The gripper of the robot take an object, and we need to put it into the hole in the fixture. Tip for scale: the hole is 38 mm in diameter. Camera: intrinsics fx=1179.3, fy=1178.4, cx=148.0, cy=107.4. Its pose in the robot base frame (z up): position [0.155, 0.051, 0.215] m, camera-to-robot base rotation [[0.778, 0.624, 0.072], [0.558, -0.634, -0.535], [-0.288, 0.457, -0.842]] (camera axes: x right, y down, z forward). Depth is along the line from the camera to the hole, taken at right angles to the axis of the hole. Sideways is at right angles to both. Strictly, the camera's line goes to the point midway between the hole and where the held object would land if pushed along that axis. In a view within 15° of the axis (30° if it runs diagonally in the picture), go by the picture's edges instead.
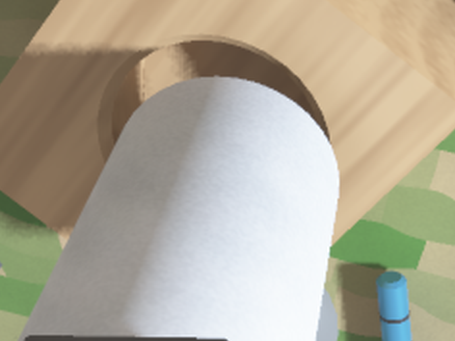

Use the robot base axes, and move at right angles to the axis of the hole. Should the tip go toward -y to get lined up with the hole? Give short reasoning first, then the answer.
Move to the right ≈ -4.6 mm, along [0.96, 0.27, 0.00]
Move further from the camera ≈ 1.8 mm, along [0.27, -0.96, 0.00]
y: -4.6 × 0.27 + 1.8 × -0.96 = -3.0 mm
=> Yes
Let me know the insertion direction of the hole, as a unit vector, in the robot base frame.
[0.00, 0.00, -1.00]
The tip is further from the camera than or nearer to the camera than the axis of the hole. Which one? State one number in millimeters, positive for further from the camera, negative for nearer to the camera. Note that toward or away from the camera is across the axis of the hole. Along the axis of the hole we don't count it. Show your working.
Tip at [225, 177], hole at [211, 144]
Gap along the axis ≈ 10.1 mm
Pushed straight in, it lands at [238, 147]
Its miss has a component of 8.8 px nearer to the camera
Scale that way ≈ 4.85 px/mm
Offset = 8.8 / 4.85 = 1.8 mm
=> -1.8
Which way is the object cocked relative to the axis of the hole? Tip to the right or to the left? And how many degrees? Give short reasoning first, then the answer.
Tip at [225, 177]
30 mm back along its center line: [190, 285]
If it were straight, that would be at [176, 282]
The difference has a component of 13.4 px to the right
At about 6.95 px/mm, that's 13.4 / 6.95 = 1.9 mm
Its rear end leans asin(1.9 / 30) = 4° that way, so its tip points to the left
=> 4° left
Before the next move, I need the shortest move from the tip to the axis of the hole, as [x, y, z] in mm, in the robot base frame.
[-4.0, -3.0, 0.0]
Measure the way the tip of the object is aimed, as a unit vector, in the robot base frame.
[-0.06, -0.04, -1.00]
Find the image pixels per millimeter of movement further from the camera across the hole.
4.8
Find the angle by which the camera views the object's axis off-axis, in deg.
33
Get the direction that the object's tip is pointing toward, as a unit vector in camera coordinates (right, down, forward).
[0.22, -0.47, 0.85]
